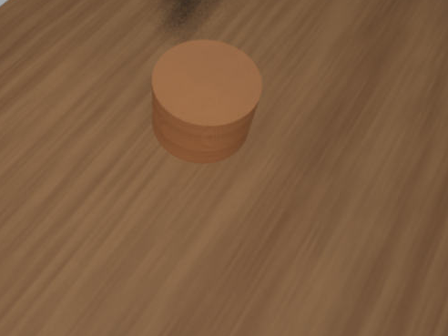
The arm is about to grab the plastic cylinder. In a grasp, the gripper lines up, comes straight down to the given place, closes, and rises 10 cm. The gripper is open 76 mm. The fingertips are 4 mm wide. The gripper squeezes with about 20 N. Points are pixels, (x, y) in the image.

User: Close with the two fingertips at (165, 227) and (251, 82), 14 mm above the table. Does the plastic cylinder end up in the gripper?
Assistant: No.
